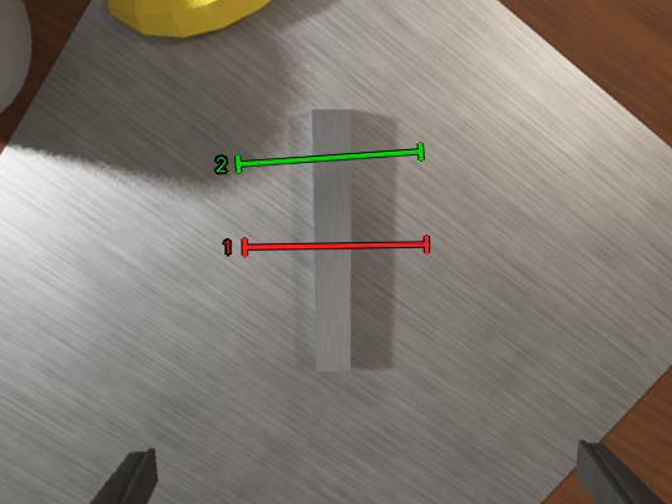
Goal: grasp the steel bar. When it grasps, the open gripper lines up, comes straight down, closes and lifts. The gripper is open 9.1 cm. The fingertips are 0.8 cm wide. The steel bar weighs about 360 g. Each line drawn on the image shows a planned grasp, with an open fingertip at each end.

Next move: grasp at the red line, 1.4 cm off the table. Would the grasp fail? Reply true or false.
false
